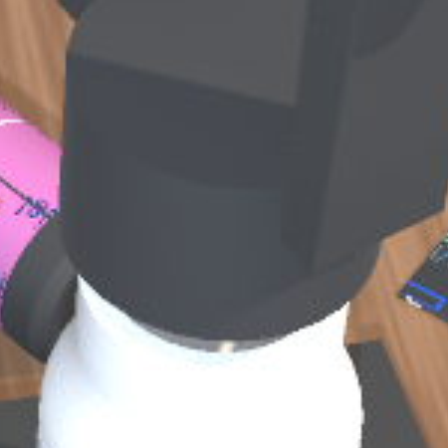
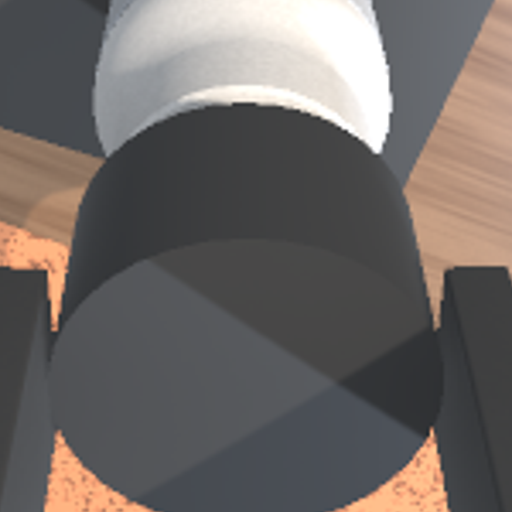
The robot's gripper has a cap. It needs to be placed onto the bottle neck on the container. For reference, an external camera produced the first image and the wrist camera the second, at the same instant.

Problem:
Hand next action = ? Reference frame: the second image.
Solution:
It's lined up and straight, so push it straight on.
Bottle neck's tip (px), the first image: (215, 267)
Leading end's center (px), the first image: (219, 220)
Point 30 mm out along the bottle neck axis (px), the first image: (233, 84)
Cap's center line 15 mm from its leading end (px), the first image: (229, 128)
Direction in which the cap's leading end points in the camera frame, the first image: [-0.04, 0.76, 0.65]
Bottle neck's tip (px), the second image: (243, 209)
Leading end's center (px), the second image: (243, 249)
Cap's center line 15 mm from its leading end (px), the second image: (245, 334)
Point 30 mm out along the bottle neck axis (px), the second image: (245, 379)
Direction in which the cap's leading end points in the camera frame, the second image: [0.00, -0.42, 0.91]
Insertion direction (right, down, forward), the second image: [0.00, -0.42, 0.91]
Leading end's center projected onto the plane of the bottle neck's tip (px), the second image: (243, 209)
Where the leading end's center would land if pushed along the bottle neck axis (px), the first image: (215, 267)
